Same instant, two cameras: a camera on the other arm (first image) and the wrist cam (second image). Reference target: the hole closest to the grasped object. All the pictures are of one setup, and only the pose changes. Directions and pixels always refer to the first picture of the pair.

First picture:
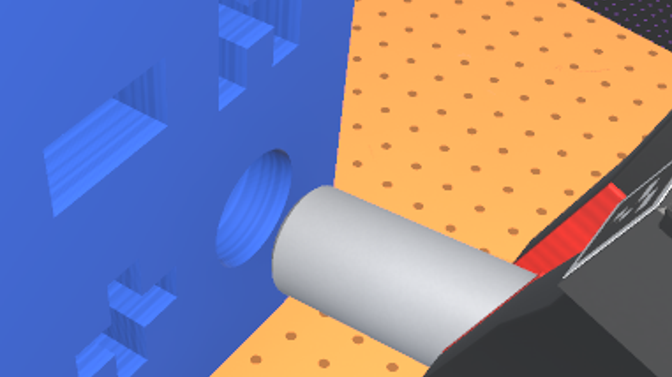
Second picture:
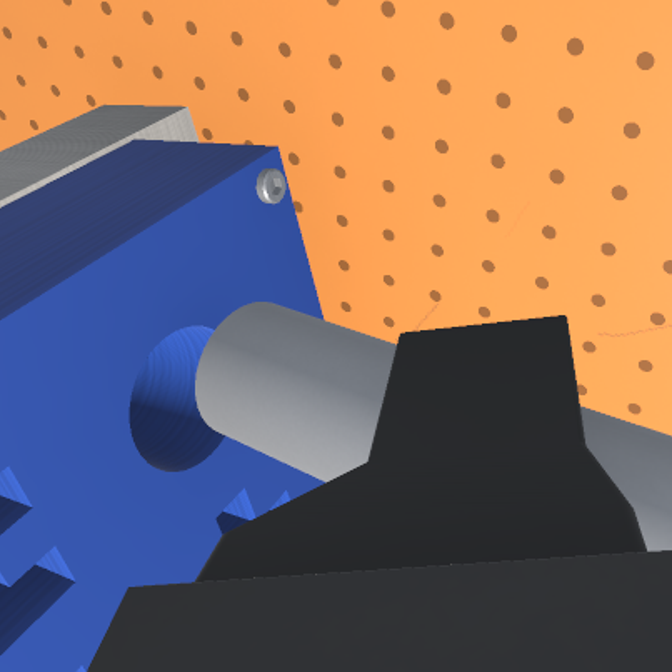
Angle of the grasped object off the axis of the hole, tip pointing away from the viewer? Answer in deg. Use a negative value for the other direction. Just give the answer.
7

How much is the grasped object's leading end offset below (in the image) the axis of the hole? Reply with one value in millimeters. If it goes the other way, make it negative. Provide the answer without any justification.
0.7

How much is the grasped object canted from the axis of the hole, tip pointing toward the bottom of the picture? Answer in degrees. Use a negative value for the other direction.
2
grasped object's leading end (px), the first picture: [303, 238]
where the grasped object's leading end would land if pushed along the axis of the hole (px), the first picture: [267, 219]
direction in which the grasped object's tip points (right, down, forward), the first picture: [-0.73, -0.45, 0.51]
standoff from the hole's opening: 9.2 mm

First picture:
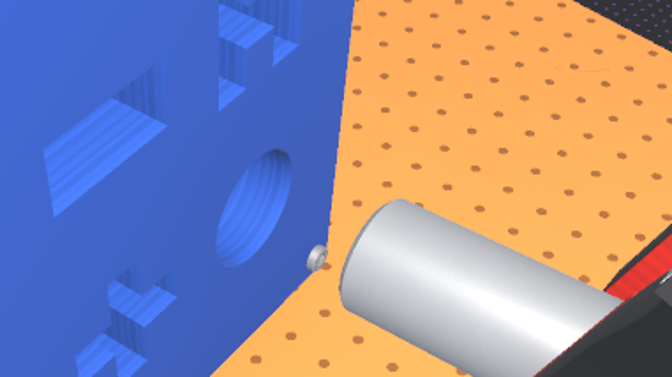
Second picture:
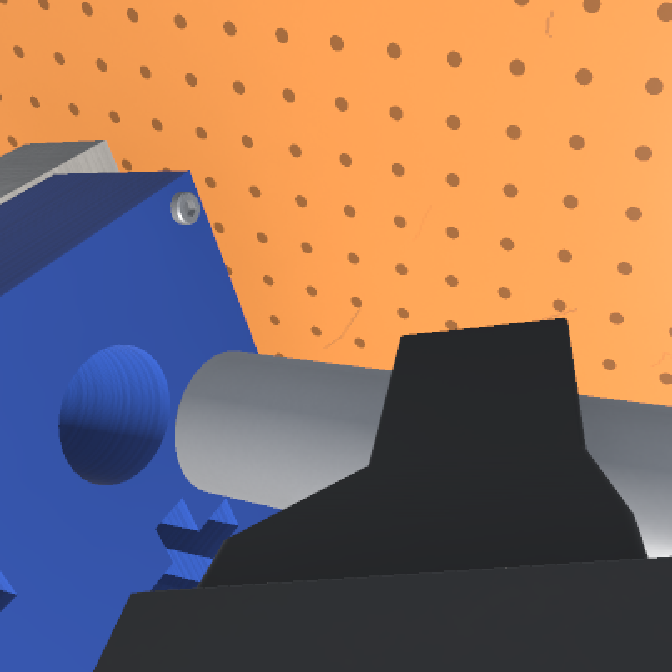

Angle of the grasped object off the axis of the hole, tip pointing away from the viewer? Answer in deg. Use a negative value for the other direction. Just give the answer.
2

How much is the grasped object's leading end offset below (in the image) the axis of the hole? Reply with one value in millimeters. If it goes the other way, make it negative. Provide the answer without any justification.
-2.6

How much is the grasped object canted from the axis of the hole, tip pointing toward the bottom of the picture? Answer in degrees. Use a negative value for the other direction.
0
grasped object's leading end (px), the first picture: [369, 252]
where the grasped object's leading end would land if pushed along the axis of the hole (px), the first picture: [263, 198]
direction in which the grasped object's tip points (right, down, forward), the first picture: [-0.77, -0.48, 0.42]
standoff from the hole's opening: 25.1 mm

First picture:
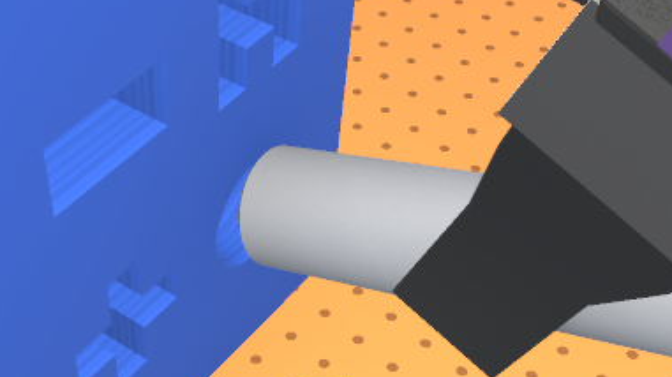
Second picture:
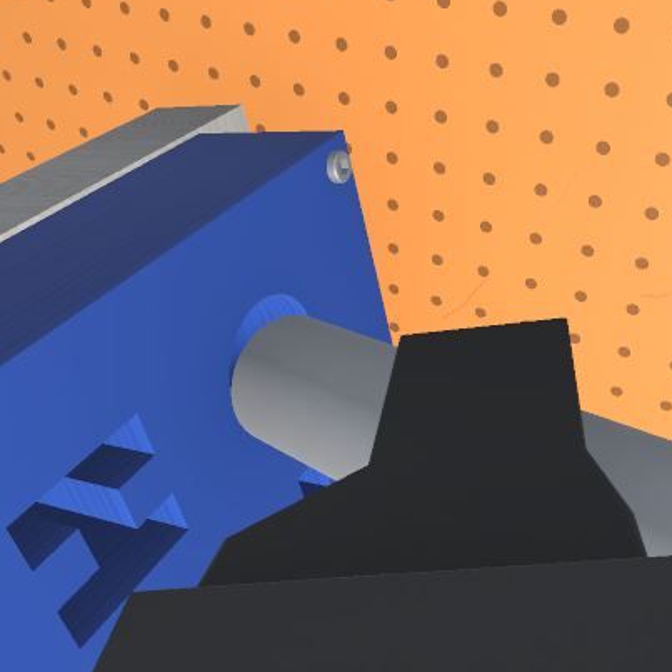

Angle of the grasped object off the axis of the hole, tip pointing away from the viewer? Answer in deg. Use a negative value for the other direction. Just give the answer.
12

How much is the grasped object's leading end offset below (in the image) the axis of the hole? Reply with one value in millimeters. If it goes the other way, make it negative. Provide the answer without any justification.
-2.1

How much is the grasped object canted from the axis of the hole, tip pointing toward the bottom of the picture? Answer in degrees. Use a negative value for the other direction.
13
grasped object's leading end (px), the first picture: [271, 205]
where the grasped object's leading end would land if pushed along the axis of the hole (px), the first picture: [254, 197]
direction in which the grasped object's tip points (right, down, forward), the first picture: [-0.75, -0.26, 0.60]
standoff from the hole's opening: 4.0 mm
